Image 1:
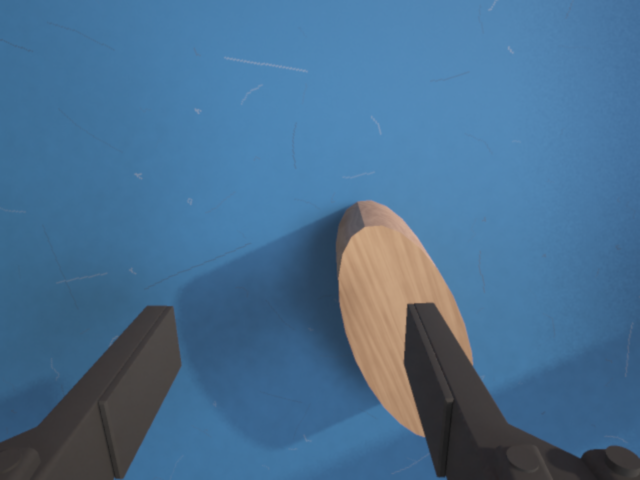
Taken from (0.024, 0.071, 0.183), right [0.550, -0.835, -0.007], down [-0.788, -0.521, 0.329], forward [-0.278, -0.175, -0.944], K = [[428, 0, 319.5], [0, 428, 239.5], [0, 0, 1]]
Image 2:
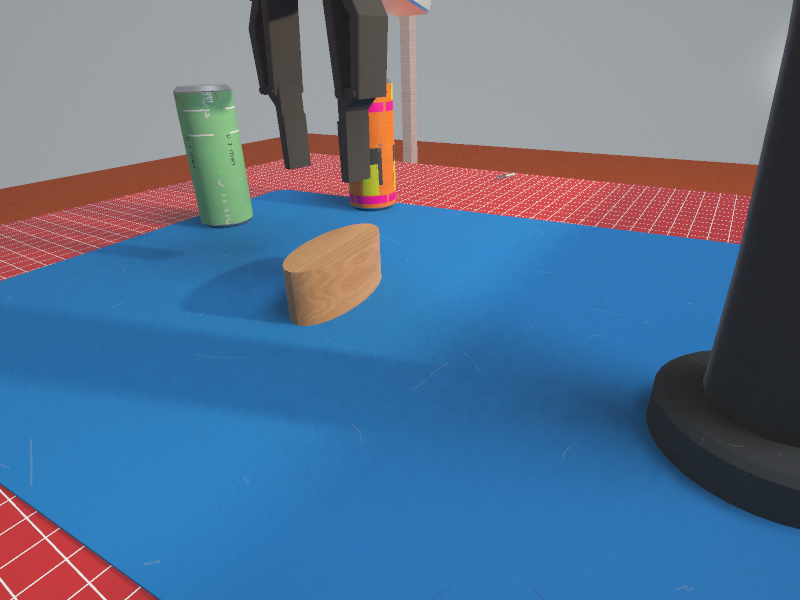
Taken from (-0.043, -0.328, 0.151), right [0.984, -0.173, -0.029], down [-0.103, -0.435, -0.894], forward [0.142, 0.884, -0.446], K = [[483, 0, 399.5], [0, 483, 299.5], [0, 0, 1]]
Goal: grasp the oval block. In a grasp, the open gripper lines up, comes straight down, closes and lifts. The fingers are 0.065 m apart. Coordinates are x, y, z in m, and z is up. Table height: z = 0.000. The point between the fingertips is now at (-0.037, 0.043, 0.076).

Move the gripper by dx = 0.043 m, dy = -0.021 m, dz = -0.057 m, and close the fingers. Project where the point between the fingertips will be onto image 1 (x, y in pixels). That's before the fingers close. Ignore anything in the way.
(405, 203)

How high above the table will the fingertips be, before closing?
0.019 m

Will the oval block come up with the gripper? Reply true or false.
false
